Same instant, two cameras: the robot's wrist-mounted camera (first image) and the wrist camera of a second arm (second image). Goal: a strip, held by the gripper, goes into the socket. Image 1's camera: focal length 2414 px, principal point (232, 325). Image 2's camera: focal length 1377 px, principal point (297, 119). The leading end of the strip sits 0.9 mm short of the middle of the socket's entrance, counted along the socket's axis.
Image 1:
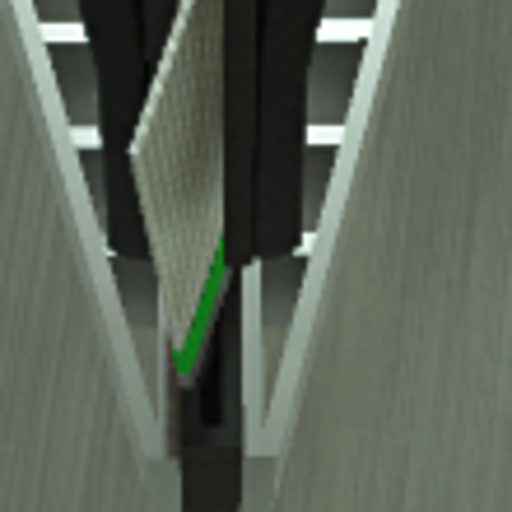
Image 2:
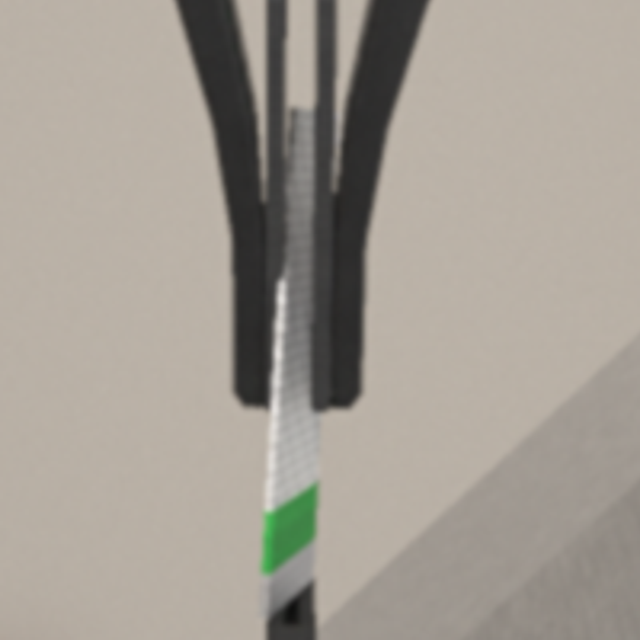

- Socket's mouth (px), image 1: (210, 329)
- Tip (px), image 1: (215, 301)
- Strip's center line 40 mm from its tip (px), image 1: (182, 94)
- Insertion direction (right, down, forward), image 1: [-0.01, 0.29, 0.96]
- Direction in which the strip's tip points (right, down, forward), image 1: [0.04, 0.29, 0.96]
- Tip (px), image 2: (287, 597)
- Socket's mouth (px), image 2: (291, 599)
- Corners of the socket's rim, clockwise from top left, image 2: (284, 577), (298, 577), (299, 624), (283, 623)
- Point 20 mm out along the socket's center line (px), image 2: (293, 397)
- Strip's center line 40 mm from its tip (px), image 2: (310, 189)
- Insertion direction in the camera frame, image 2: [-0.01, 1.00, -0.03]
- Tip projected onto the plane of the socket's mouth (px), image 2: (287, 605)
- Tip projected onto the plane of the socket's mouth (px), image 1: (215, 304)
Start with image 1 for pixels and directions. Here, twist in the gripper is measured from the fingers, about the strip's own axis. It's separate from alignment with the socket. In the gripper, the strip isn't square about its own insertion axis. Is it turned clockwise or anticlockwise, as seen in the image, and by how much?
clockwise, 18.7°
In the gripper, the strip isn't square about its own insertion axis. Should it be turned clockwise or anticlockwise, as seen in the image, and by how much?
anticlockwise, 18.7°
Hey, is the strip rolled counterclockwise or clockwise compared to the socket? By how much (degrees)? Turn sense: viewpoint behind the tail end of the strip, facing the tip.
Clockwise, 18.7 deg
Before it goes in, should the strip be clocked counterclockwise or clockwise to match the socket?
counterclockwise
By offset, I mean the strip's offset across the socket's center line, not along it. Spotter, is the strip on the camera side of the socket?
No
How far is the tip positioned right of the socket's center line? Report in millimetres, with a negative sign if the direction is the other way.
0
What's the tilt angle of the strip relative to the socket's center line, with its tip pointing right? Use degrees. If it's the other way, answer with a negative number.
2.8
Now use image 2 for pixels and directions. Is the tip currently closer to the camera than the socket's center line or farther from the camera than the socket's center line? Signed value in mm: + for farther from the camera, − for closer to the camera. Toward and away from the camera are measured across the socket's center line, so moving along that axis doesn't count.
-2
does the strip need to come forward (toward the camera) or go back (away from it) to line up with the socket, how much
back, 2 mm
